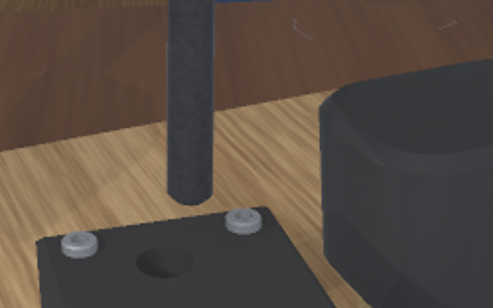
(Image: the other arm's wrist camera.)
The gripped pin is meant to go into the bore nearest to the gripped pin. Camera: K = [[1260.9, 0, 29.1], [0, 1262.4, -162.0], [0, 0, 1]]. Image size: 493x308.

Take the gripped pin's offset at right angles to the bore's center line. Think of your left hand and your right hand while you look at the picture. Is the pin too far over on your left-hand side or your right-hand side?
It's too far over on the right-hand side.
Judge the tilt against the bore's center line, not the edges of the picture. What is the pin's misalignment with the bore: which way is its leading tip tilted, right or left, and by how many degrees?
Left, 3 degrees
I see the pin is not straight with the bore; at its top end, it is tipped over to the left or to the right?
It is tipped to the right.
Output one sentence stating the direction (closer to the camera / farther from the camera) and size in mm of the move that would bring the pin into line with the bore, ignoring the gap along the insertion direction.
Move it 4.7 mm closer to the camera.
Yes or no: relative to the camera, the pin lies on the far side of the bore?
Yes
